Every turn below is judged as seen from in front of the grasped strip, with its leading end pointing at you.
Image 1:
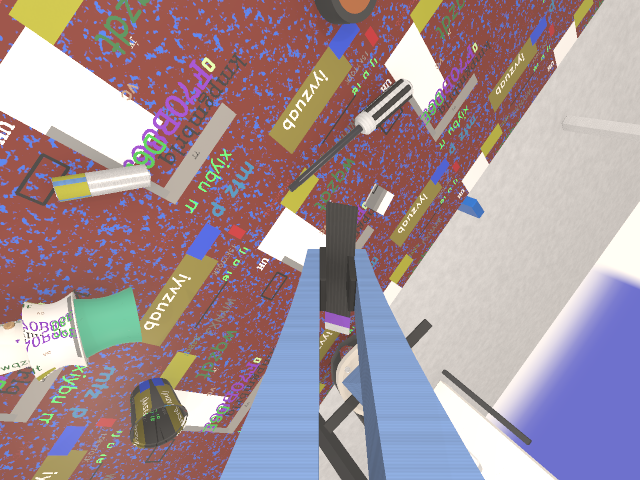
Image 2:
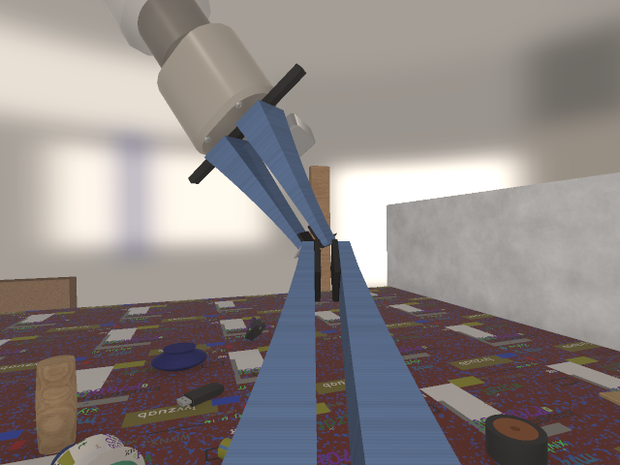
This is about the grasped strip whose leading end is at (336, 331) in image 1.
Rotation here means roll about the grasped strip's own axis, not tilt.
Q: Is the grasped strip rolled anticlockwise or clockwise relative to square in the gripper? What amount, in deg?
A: 20 degrees anticlockwise

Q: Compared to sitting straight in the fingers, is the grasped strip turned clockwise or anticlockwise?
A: anticlockwise
